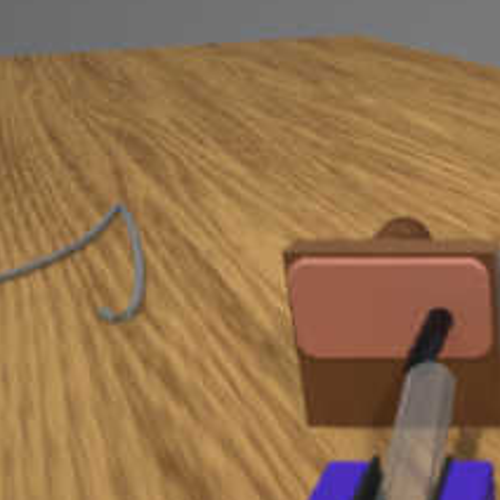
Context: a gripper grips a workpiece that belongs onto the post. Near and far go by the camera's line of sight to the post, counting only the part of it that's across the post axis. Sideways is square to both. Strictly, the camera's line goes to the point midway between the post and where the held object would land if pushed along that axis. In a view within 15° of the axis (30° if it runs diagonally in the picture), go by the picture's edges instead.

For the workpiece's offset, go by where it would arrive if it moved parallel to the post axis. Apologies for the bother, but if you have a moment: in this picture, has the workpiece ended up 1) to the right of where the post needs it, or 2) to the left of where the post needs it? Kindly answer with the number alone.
1
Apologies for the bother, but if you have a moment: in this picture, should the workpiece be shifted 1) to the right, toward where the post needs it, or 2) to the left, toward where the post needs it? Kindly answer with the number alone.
2
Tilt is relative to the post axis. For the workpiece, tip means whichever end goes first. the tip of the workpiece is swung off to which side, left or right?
left
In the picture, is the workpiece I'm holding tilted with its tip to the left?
Yes
